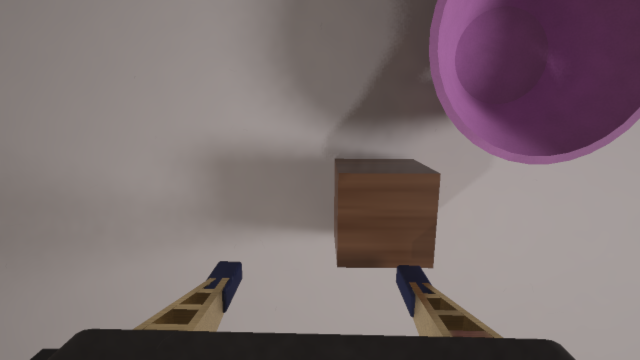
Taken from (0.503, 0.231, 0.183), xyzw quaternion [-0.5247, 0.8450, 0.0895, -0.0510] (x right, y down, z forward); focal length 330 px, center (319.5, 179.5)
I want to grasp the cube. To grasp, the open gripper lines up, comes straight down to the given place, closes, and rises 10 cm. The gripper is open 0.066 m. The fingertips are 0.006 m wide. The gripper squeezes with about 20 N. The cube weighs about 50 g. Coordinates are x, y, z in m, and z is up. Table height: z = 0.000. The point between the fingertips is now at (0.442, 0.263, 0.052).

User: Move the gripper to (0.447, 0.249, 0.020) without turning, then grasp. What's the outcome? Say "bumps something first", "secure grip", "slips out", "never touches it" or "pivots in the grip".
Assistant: bumps something first

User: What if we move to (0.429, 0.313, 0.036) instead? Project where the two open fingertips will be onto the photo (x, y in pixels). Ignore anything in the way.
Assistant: (175, 318) and (307, 321)

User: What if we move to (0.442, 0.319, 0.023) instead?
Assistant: (162, 288) and (287, 291)

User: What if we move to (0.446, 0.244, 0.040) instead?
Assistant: (281, 234) and (425, 237)

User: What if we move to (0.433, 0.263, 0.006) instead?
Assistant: (269, 245) and (385, 248)
